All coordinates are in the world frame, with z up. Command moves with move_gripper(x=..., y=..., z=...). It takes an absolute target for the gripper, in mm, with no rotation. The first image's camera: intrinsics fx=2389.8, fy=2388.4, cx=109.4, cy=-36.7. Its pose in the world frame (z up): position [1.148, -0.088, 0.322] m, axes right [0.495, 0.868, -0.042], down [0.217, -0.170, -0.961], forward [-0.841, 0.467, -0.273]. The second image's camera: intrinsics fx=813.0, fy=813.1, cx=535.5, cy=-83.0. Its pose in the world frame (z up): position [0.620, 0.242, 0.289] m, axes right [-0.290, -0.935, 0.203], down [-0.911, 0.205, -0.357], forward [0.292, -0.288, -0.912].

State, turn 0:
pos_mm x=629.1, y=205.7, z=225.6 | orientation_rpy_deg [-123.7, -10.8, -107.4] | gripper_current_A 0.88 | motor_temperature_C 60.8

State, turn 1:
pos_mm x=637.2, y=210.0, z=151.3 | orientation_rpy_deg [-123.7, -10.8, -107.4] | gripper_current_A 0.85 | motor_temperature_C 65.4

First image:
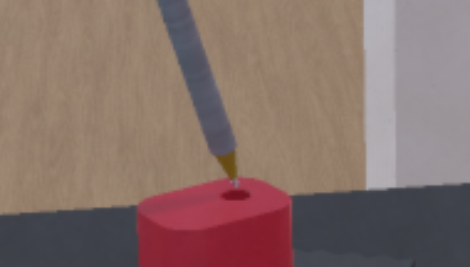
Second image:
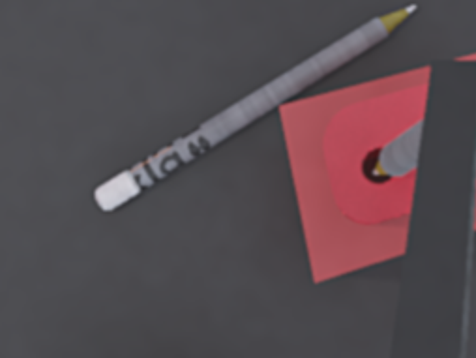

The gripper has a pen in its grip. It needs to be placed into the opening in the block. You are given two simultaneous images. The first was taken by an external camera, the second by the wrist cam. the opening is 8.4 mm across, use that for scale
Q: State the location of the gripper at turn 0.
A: x=629.1, y=205.7, z=225.6

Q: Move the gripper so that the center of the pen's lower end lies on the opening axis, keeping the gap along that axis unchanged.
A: move_gripper(x=638.6, y=208.6, z=151.3)

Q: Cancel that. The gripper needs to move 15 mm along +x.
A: move_gripper(x=652.2, y=210.0, z=151.3)
